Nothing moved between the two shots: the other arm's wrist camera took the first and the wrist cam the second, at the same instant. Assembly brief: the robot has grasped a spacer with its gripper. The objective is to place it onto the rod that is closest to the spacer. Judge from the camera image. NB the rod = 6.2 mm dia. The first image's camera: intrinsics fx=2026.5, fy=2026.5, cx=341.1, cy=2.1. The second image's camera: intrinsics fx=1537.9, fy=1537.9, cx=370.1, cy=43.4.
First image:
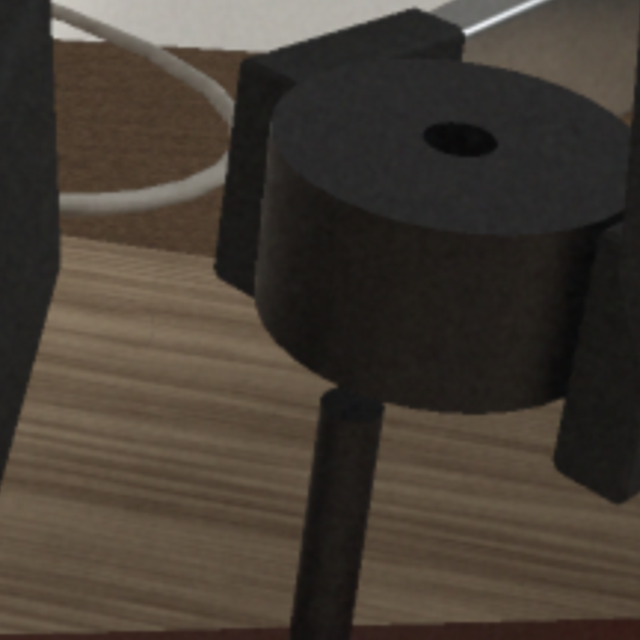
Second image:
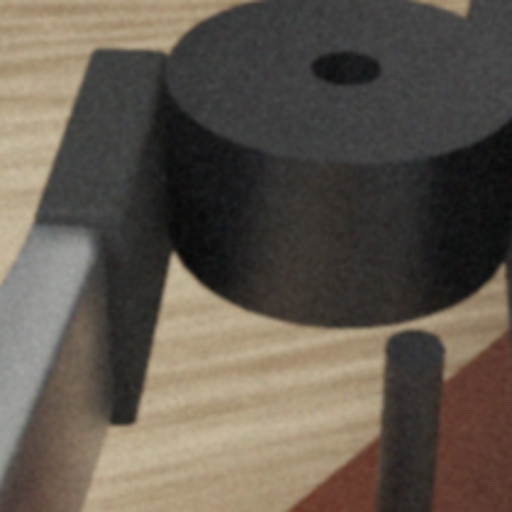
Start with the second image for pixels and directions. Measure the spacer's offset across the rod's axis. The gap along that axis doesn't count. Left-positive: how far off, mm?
8.2 mm
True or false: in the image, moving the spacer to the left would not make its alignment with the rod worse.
False
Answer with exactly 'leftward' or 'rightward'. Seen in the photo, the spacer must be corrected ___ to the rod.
rightward
